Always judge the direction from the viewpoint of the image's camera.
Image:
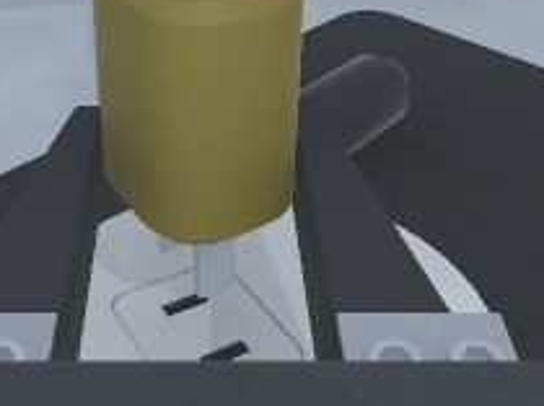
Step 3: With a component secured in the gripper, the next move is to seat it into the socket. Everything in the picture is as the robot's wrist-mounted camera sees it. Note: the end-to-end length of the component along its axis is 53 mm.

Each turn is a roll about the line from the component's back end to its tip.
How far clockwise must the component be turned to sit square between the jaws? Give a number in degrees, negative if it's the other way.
+29.1

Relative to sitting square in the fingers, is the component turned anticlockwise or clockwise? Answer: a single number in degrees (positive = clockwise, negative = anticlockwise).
-29.1
